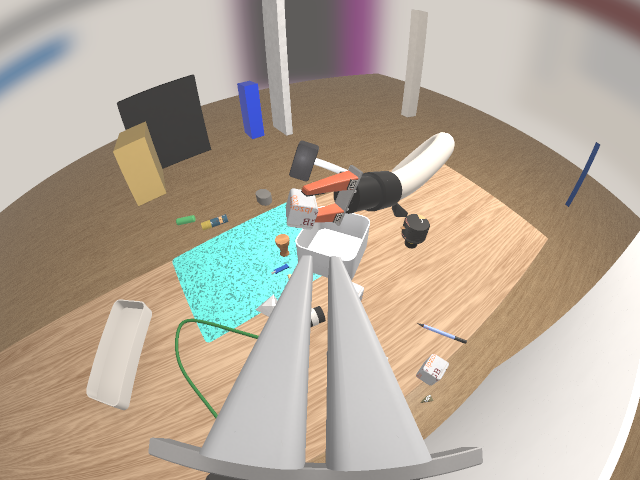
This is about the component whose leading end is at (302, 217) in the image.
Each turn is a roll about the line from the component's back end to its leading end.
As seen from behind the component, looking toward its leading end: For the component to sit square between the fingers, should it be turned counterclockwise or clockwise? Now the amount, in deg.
1° counterclockwise
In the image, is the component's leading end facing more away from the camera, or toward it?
Toward
